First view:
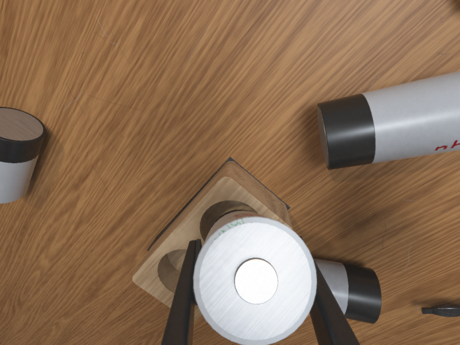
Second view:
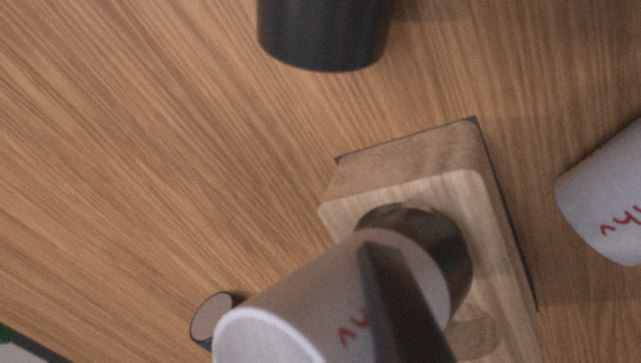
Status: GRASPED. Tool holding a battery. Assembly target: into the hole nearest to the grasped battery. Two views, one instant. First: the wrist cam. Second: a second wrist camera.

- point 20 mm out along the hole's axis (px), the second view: (400, 295)

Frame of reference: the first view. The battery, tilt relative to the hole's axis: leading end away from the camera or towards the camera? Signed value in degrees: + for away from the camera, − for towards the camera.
26.1
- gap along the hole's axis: 10 mm
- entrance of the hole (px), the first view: (231, 229)
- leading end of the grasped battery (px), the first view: (239, 242)
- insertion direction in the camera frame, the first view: [0.08, -0.32, 0.94]
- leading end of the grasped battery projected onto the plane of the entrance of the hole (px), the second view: (417, 237)
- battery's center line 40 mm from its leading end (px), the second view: (339, 333)
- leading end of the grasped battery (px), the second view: (415, 261)
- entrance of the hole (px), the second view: (407, 246)

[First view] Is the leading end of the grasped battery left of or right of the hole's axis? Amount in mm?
right, 5 mm

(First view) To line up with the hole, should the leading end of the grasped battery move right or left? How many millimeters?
left, 5 mm
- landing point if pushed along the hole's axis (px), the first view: (240, 230)

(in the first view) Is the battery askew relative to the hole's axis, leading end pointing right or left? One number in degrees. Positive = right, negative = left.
-3.8

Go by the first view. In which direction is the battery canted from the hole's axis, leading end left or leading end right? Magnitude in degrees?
left, 3.8°
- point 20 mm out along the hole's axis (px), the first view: (228, 252)
